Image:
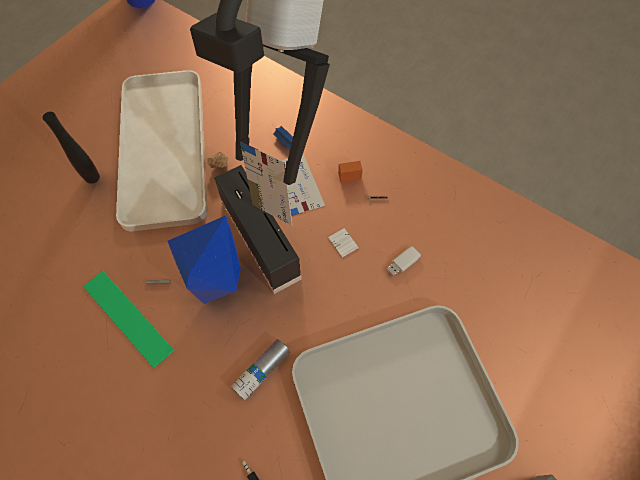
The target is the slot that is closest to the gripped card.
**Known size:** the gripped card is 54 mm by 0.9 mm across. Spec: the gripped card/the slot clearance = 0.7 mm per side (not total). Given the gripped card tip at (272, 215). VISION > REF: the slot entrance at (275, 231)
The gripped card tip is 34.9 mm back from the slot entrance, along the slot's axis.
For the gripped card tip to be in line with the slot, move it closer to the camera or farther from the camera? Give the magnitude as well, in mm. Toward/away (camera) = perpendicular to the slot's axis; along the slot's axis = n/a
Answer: 2 mm closer
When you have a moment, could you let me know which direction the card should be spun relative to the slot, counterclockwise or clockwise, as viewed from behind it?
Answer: Clockwise
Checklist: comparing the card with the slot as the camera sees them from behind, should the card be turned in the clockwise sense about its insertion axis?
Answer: Yes
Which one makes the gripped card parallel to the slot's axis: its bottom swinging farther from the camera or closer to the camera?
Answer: farther
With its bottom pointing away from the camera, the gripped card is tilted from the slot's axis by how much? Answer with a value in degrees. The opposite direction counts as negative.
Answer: -14
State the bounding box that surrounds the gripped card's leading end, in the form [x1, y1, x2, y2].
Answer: [253, 205, 291, 225]
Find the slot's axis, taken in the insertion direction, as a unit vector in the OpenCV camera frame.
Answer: [0.00, 0.45, 0.89]
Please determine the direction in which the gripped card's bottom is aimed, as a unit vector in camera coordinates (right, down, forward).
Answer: [0.04, 0.65, 0.76]
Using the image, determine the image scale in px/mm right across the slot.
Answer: 0.9
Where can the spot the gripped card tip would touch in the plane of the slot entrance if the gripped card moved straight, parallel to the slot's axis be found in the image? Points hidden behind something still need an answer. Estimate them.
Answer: (274, 230)
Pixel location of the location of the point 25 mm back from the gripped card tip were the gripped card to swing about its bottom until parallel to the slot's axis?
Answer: (270, 202)
